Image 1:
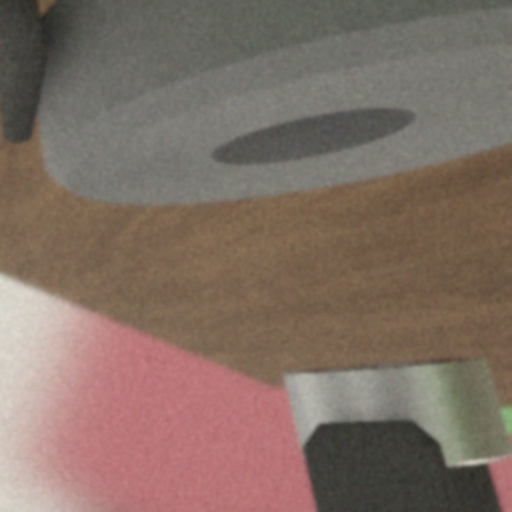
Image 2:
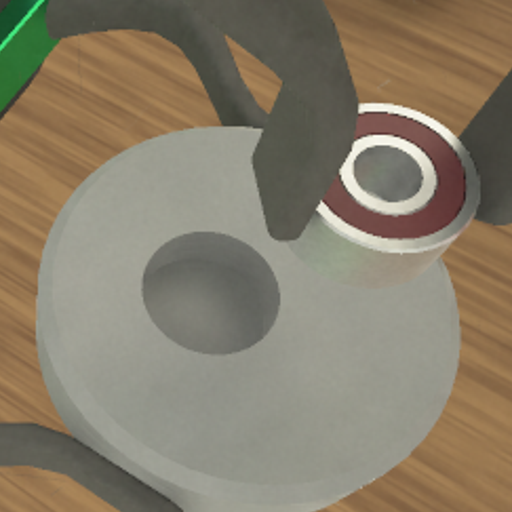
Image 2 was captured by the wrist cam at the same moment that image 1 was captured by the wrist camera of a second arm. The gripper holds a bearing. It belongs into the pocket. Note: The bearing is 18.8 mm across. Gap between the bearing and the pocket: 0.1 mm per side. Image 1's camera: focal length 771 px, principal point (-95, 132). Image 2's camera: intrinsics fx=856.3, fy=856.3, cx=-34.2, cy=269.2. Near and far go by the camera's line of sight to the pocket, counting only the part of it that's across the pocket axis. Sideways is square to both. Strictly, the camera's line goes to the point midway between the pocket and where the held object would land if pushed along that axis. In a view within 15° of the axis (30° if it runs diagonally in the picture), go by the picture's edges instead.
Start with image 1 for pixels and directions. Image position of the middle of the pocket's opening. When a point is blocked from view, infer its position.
(308, 139)
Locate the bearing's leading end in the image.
(379, 366)
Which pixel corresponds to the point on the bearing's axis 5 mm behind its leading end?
(392, 415)
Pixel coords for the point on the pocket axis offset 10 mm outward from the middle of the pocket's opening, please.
(333, 235)
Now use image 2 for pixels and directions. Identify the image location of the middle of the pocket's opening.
(210, 291)
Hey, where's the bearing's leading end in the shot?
(358, 214)
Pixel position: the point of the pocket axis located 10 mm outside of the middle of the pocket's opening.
(225, 259)
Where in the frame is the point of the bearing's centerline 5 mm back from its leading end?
(374, 192)
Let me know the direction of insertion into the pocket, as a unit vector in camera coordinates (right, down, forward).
[0.06, 0.44, 0.90]
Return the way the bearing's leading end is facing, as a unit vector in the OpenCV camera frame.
[0.07, 0.44, 0.90]
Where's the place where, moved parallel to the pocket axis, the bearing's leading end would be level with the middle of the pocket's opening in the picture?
(300, 296)
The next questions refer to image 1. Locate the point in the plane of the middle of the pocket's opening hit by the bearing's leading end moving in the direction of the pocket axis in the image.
(324, 159)
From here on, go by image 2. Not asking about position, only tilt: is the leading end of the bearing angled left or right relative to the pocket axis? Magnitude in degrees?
0°
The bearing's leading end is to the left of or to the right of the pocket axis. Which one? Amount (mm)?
right, 10.7 mm
